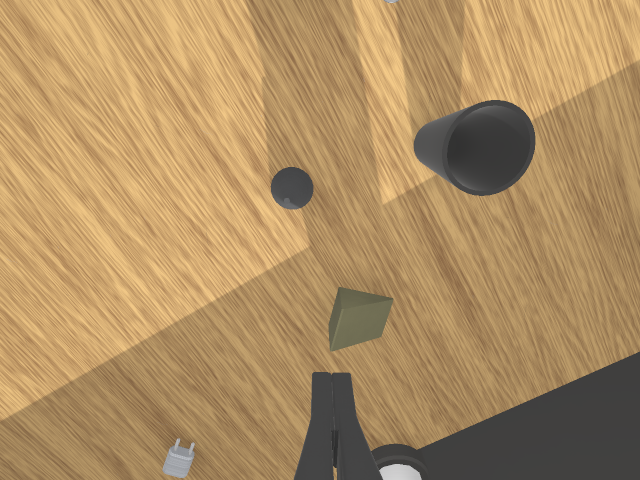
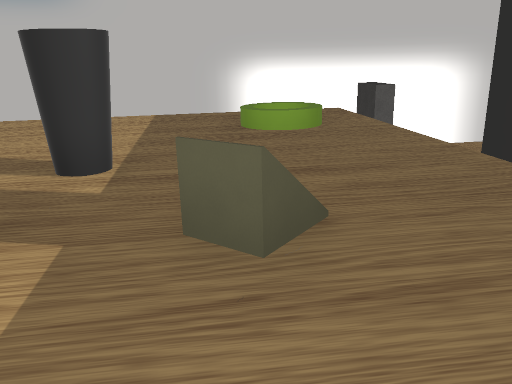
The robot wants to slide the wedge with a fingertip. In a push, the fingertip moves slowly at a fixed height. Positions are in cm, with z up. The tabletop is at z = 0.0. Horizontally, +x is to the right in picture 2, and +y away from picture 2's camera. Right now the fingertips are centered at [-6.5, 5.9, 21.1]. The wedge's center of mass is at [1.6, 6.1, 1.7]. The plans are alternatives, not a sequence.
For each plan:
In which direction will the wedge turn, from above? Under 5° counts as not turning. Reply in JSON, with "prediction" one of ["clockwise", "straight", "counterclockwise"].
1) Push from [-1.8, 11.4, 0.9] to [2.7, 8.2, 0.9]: {"prediction": "clockwise"}
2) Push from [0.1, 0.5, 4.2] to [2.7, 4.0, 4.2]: {"prediction": "counterclockwise"}
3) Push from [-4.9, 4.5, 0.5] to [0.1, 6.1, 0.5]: {"prediction": "clockwise"}
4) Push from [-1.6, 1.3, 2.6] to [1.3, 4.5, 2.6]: {"prediction": "counterclockwise"}
